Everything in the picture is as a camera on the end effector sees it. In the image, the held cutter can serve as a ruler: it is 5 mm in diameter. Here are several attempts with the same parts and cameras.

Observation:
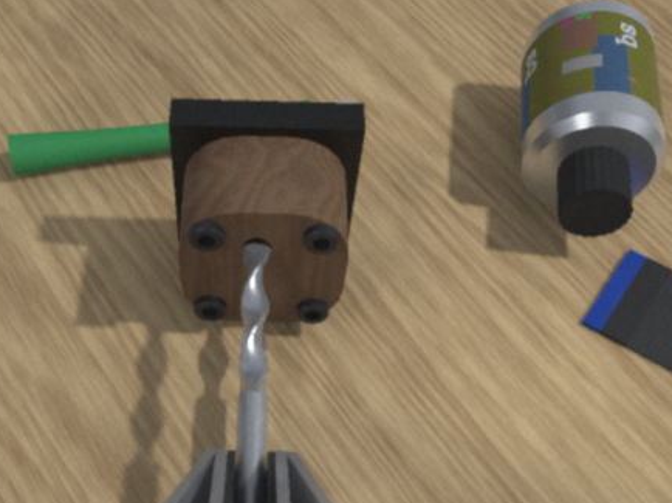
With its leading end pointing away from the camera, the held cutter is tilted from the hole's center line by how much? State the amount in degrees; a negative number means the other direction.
0

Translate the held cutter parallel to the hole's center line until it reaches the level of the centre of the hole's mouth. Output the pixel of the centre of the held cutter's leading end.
[257, 247]

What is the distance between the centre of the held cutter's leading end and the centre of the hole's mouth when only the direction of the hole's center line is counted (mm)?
0.1 mm

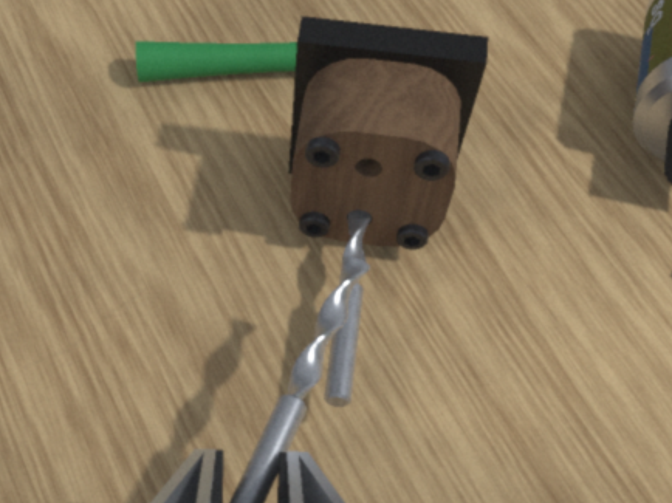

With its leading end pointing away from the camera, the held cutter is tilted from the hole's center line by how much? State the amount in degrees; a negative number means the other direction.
3

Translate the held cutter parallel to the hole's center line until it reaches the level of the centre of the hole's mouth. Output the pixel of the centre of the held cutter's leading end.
[368, 168]

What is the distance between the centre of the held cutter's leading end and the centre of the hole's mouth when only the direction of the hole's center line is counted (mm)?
22.1 mm

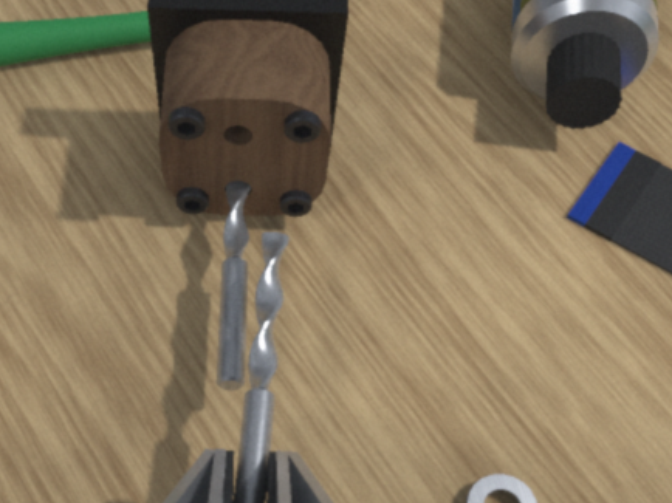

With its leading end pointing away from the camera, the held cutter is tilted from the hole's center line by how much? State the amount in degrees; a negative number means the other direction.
0

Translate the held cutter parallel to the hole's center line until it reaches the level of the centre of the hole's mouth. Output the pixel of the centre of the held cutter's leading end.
[277, 158]

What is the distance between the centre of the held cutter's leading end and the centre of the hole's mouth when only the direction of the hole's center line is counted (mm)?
17.4 mm

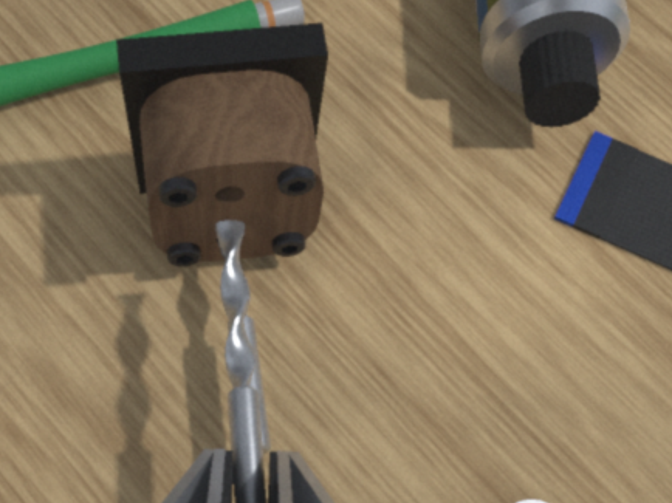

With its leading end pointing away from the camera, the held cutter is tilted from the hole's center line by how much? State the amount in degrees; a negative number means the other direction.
1

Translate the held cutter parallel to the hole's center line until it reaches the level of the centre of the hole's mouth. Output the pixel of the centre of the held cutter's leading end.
[226, 198]

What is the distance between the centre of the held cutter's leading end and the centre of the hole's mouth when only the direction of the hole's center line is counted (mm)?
5.1 mm

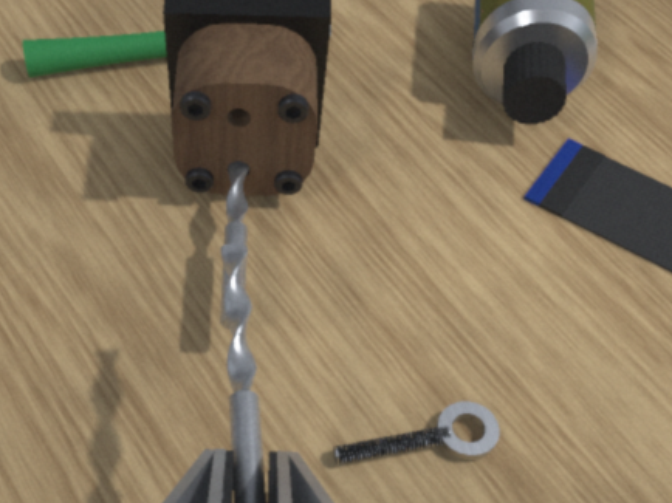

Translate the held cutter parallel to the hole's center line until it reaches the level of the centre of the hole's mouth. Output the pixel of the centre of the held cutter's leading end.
[241, 87]

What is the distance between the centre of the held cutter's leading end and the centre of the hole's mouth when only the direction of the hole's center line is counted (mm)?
42.2 mm

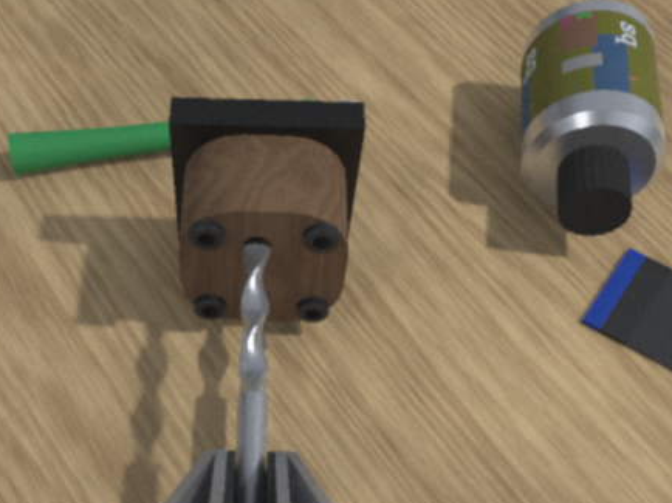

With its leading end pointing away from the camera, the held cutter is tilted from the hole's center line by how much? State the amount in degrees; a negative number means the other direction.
0

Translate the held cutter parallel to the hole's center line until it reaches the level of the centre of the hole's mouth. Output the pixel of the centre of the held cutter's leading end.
[257, 246]

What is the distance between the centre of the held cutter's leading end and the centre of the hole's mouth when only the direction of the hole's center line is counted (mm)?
0.5 mm

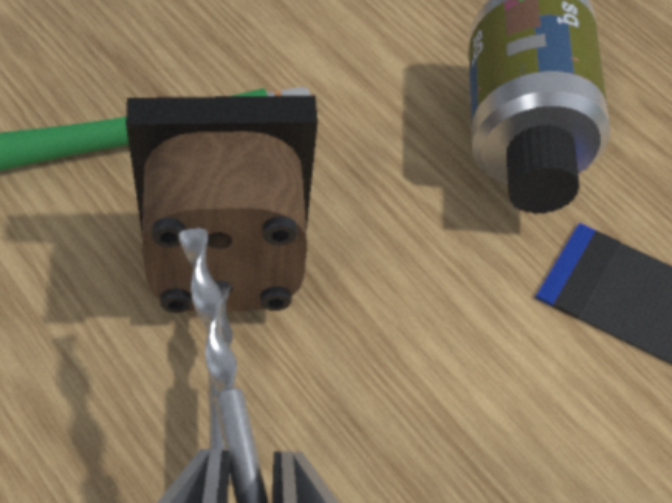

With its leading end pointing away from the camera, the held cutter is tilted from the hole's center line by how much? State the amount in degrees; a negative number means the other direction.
-5

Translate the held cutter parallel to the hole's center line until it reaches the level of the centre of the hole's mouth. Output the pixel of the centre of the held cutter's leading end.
[192, 208]

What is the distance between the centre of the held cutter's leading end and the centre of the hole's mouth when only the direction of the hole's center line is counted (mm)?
5.5 mm

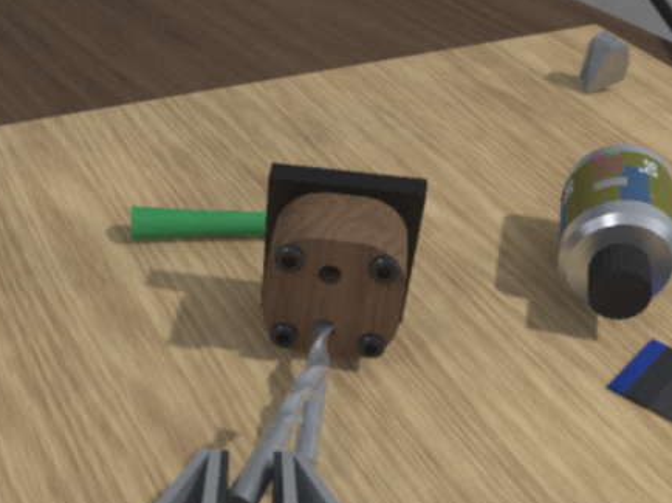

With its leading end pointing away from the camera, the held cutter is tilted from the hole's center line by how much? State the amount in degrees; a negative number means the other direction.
19

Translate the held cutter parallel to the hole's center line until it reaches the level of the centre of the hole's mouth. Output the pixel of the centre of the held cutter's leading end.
[329, 288]

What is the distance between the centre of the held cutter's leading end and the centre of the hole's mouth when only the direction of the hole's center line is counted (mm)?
26.4 mm
